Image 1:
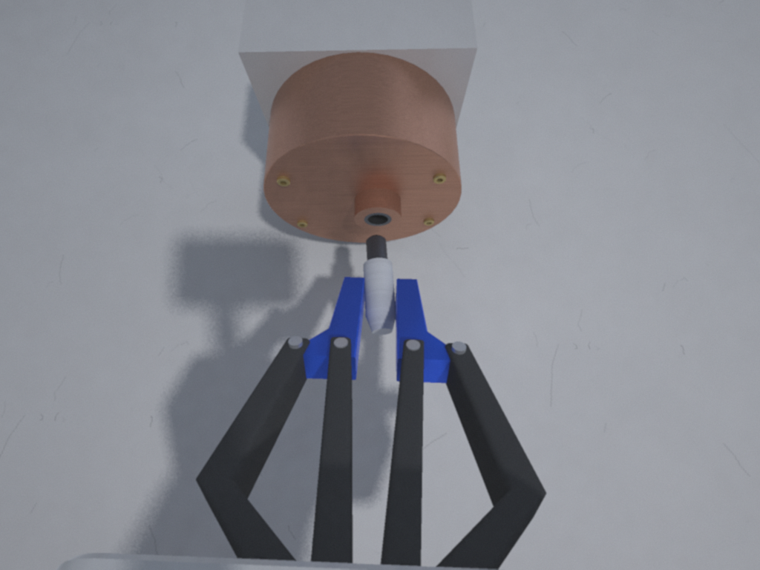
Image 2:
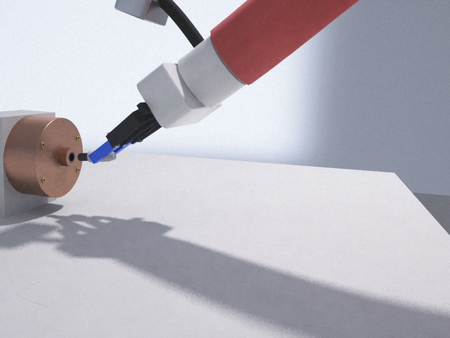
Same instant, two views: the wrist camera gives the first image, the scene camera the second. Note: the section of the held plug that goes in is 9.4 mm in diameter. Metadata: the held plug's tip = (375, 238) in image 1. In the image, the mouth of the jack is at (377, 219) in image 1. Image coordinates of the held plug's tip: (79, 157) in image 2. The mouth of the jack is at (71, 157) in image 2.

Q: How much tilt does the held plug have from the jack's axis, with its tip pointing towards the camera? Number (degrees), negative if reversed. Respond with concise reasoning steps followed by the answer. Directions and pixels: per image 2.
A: If it were straight, the held plug would be seen about 58° from end-on
It's seen about 60° from end-on
Its back end leans 60 - 58 = 2° further from the camera, so its tip points nearer to the camera
Final answer: +2
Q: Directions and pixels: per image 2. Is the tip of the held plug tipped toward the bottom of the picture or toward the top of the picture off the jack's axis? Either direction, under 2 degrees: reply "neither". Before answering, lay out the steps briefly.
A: Tip at (79, 157)
30 mm back along its center line: (102, 156)
If it were straight, that would be at (101, 159)
The difference has a component of 3.4 px toward the top of the picture
At about 0.87 px/mm, that's 3.4 / 0.87 = 3.9 mm
Its back end leans asin(3.9 / 30) = 7° that way, so its tip points toward the bottom of the picture
Final answer: Down
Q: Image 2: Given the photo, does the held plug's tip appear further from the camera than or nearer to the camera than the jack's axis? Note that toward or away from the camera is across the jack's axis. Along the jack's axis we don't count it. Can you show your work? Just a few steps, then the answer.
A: Image 2: tip at (79, 157), jack at (71, 157)
Image 1: tip at (375, 238), jack at (377, 219)
Let g be the gap along the axis, d the offset away from image 2's camera, and s the offset downward in image 2
s ≈ -1.0 mm
In image 2 it looks 8.1 mm out along the axis: 0.84 g + 0.54 d = 8.1
In image 1 it looks -1.1 mm across the axis (right is positive): 0.98 d - 0.19 s = -1.1
Solving: g = 10.5 mm, d = -1.3 mm
Final answer: Nearer
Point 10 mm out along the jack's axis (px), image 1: (378, 238)
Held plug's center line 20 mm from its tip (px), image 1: (378, 277)
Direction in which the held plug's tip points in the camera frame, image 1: [-0.06, -0.90, 0.43]
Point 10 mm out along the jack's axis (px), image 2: (79, 158)
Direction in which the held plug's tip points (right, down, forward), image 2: [-0.97, 0.03, 0.24]
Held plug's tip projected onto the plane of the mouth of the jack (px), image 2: (71, 156)
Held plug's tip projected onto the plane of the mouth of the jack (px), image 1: (375, 218)
